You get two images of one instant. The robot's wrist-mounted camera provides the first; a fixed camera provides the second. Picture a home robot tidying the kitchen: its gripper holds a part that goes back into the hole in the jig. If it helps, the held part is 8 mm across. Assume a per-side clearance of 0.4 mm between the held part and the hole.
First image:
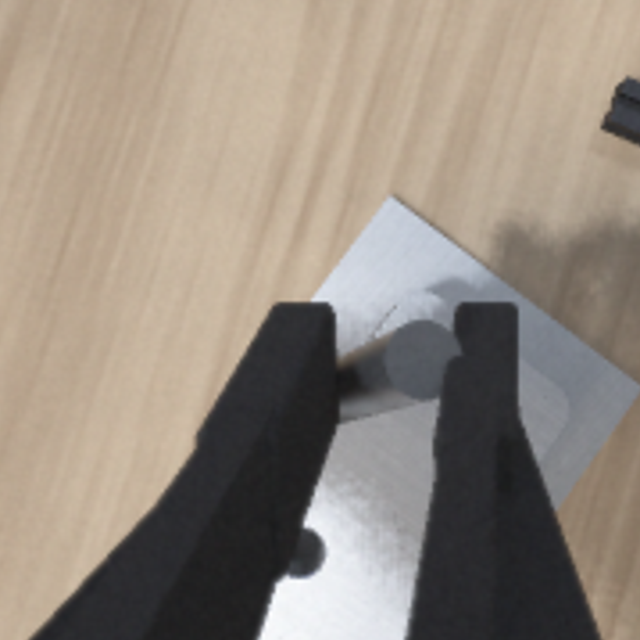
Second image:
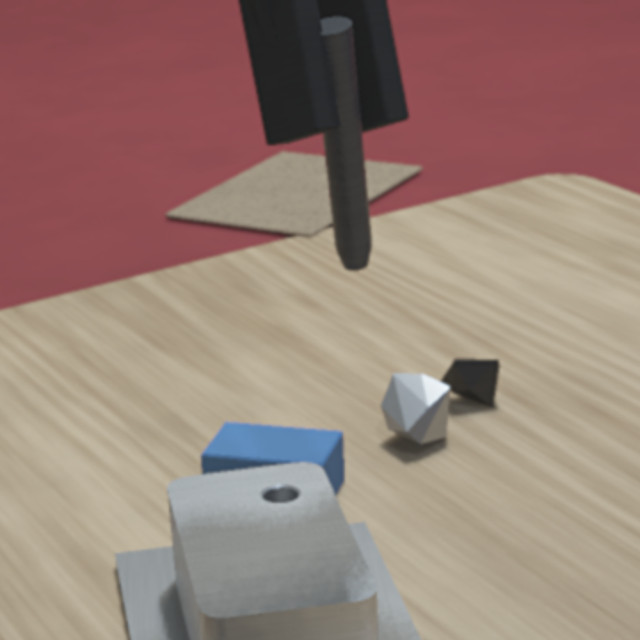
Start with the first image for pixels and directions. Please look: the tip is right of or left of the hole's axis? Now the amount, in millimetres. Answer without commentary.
1.8 mm right

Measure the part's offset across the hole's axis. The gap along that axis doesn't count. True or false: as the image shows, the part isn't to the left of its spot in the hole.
True

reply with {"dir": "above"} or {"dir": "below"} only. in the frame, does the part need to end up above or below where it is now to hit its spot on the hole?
{"dir": "below"}

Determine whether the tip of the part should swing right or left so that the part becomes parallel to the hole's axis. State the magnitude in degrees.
10° right

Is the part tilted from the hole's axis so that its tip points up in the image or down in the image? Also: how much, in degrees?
5° down

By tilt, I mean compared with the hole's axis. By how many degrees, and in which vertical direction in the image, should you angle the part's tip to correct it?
5° up
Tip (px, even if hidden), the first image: [317, 400]
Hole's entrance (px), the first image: [299, 552]
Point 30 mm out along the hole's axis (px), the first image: [300, 574]
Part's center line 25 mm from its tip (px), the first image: [357, 384]
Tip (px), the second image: [355, 264]
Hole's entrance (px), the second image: [280, 493]
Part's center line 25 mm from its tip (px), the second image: [345, 160]
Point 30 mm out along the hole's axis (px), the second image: [273, 381]
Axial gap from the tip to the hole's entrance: 65.7 mm
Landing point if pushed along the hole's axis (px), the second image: [365, 532]
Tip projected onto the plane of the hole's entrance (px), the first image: [310, 396]

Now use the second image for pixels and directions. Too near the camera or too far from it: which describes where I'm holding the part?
Too near the camera.

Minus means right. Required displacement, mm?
19.4 mm
